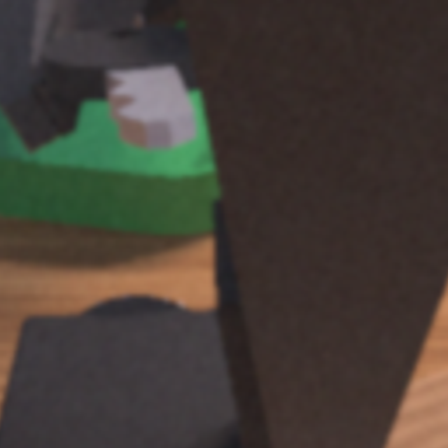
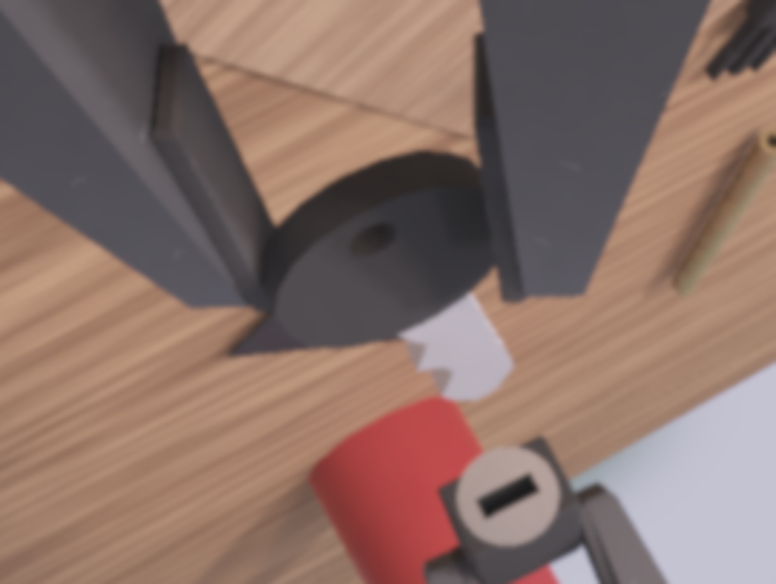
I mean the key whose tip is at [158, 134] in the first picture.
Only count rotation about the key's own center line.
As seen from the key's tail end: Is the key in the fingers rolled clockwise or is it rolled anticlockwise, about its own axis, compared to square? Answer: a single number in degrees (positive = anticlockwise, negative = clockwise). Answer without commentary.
+26
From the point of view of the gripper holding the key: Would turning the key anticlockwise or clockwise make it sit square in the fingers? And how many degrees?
26° clockwise
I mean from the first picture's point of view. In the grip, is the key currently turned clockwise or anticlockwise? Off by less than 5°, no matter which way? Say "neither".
Clockwise
